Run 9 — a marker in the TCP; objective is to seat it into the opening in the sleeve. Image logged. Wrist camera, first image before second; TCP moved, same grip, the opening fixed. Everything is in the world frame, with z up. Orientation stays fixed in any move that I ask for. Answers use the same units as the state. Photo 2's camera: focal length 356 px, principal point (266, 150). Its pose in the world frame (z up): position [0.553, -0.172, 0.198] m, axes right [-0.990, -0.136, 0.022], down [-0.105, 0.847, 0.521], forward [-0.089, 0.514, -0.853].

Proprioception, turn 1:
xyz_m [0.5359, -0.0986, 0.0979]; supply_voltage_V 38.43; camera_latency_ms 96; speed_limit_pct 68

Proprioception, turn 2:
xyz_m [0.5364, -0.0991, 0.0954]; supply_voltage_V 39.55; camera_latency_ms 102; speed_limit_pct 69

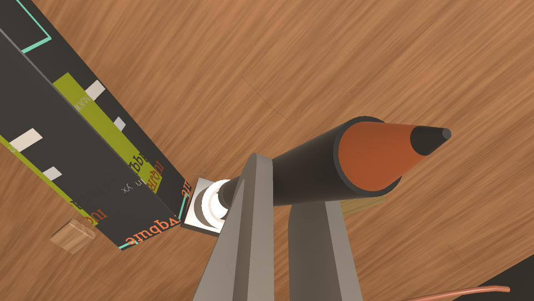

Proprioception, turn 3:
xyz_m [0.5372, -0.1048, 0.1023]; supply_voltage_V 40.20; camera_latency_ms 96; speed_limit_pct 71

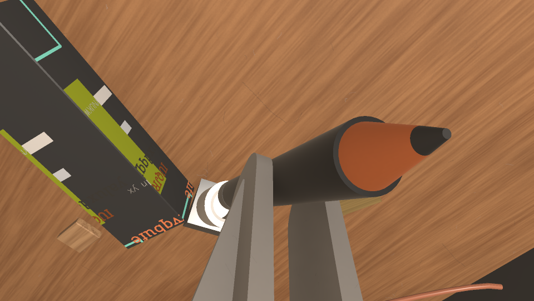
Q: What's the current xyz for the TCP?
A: [0.5372, -0.1048, 0.1023]

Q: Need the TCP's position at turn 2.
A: [0.5364, -0.0991, 0.0954]

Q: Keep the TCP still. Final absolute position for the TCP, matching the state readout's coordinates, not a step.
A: [0.5372, -0.1048, 0.1023]
